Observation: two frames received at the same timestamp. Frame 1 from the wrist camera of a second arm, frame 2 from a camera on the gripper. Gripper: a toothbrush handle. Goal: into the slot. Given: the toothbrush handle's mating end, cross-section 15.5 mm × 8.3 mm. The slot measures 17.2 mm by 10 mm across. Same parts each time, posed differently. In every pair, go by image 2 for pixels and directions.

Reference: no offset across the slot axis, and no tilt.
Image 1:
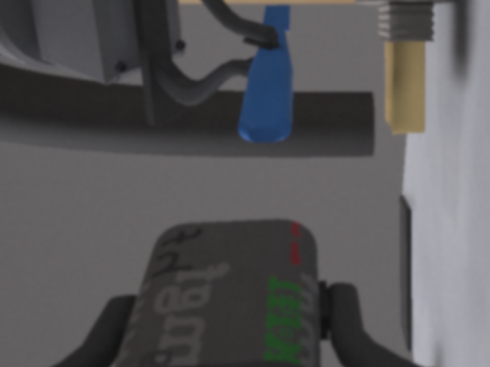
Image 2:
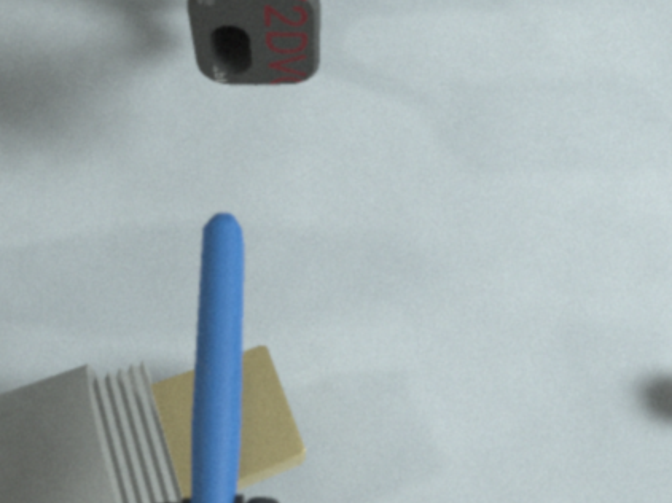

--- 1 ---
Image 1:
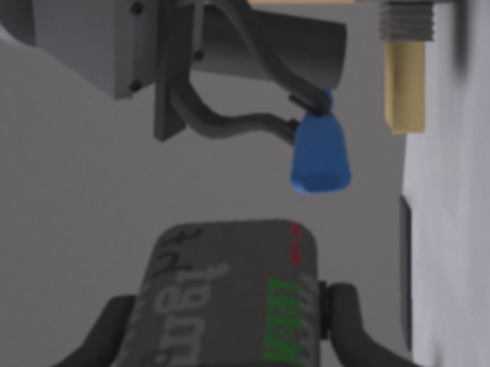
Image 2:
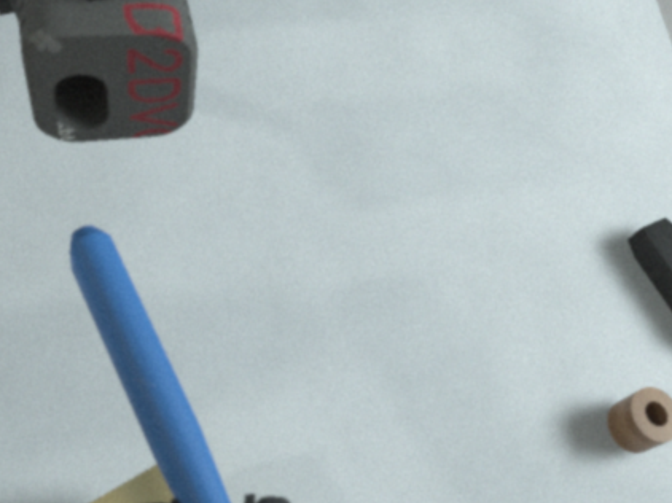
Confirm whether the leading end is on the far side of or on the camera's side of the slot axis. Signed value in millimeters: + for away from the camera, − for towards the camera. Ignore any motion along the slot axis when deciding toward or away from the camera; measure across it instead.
15.6

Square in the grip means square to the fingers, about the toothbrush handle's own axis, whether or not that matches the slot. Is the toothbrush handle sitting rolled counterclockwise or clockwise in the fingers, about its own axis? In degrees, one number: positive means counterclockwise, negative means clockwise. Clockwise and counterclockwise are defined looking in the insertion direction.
-13

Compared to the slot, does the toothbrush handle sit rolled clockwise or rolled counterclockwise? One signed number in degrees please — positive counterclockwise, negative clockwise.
-2

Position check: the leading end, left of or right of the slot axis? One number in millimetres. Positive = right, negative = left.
-2.8

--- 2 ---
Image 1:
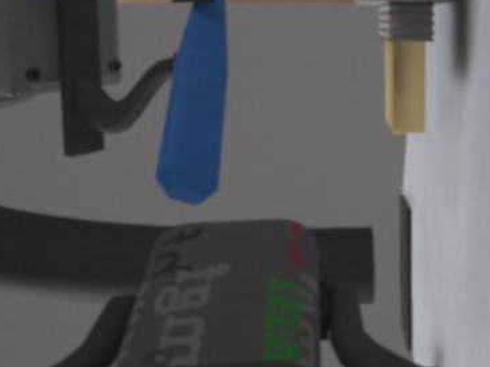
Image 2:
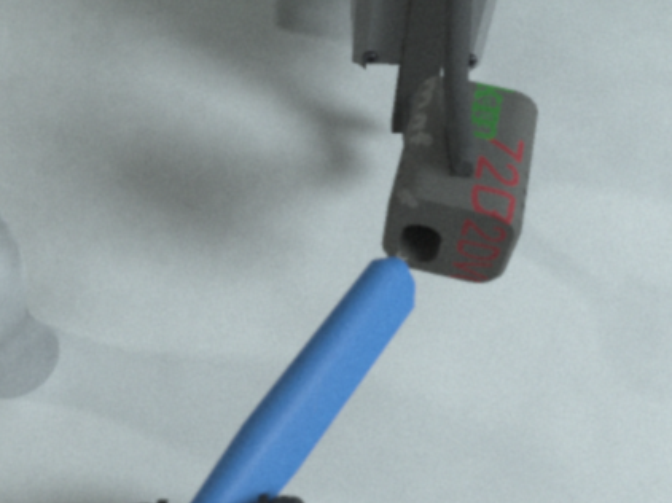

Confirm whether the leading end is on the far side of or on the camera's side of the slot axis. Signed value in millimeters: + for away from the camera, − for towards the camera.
-16.6

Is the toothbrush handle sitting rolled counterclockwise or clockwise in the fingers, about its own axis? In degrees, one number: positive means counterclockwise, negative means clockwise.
31

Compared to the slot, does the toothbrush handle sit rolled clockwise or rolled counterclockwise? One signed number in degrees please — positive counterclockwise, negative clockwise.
32

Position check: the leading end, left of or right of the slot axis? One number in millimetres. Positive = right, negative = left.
-2.5

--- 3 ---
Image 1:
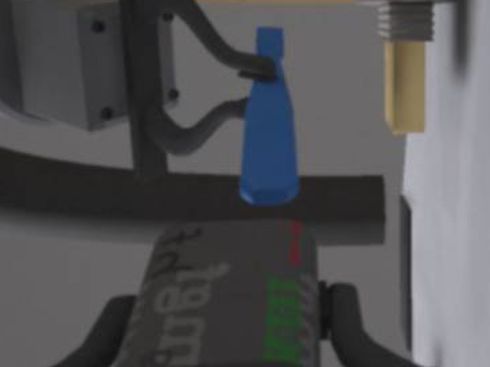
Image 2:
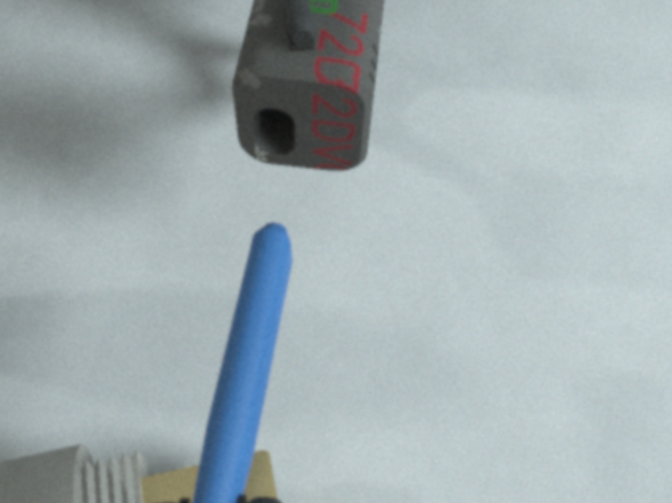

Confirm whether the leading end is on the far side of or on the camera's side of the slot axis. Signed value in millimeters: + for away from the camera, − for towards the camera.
1.7

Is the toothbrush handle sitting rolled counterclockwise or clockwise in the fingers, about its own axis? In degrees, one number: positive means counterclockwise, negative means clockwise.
2

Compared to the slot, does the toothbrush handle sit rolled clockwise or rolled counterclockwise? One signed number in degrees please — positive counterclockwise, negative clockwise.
3

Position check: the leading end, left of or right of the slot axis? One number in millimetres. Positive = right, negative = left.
4.8

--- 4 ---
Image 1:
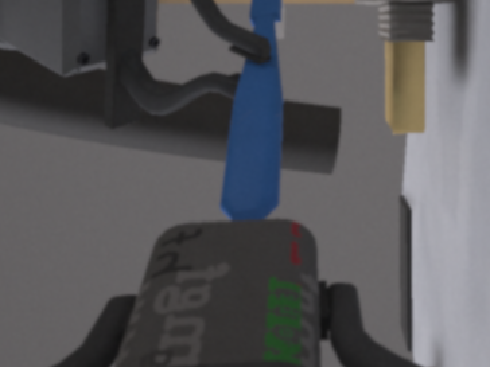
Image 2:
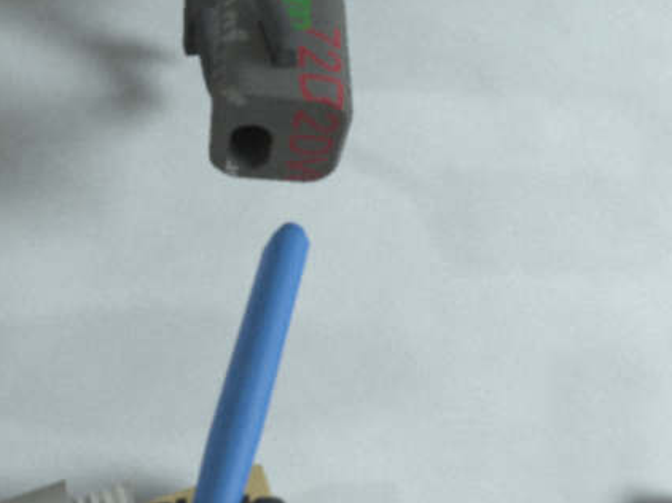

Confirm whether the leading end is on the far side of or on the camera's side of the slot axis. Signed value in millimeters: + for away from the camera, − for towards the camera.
-1.9

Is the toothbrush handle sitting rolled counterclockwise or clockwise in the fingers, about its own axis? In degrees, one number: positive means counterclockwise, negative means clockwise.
-20

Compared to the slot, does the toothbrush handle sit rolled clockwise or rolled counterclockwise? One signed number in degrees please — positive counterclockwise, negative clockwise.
-11

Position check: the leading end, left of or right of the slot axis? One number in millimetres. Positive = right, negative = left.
9.0
